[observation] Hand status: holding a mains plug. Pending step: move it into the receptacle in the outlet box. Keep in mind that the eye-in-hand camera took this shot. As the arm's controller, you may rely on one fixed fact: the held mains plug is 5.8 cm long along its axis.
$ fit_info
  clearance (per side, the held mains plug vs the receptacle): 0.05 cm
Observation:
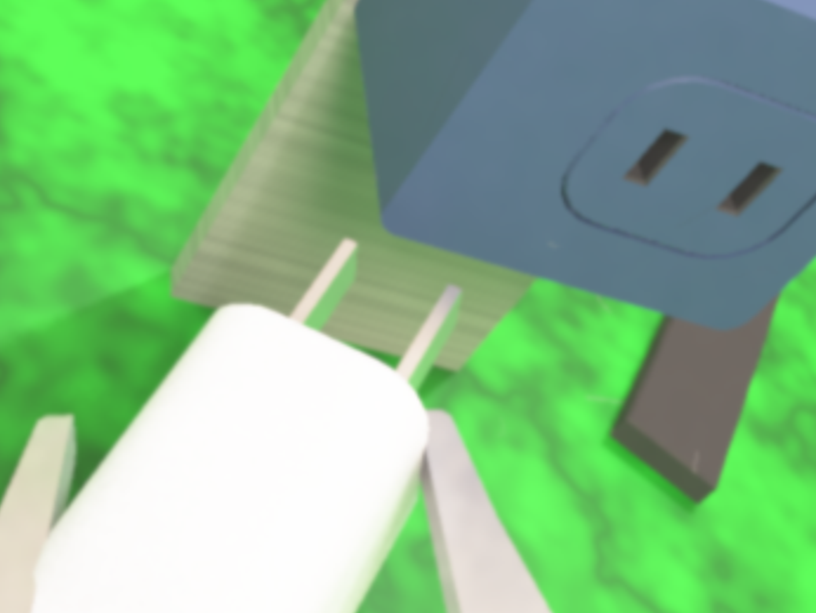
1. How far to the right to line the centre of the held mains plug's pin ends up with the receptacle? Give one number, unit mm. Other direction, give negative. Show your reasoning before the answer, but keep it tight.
Tip at (402,278), receptacle at (702,174)
Gap along the axis ≈ 5.6 mm
Pushed straight in, it lands at (397,242)
Its miss has a component of 313.0 px to the left
Scale that way ≈ 9.07 px/mm
Offset = 313.0 / 9.07 = 34.5 mm
Answer: +34.5
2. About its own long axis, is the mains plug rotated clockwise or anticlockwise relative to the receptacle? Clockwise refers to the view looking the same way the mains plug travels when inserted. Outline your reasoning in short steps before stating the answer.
Across its tip, its midline runs from (345,253) to (460,304)
Matched to the receptacle, that would run from (351,240) to (453,317)
So it's rolled about 23° anticlockwise
Answer: anticlockwise
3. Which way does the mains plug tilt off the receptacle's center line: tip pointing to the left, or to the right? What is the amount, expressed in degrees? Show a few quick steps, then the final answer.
Tip at (402,278)
30 mm back along its center line: (264,491)
If it were straight, that would be at (436,518)
The difference has a component of 161.8 px to the left
At about 10.22 px/mm, that's 161.8 / 10.22 = 15.8 mm
Its back end leans asin(15.8 / 30) = 32° that way, so its tip points to the right
Answer: 32° right
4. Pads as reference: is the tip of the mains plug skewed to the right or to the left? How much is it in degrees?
32° right
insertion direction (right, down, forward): [-0.04, -0.68, 0.73]
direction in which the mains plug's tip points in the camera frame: [0.50, -0.64, 0.59]
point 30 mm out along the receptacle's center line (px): (792,397)
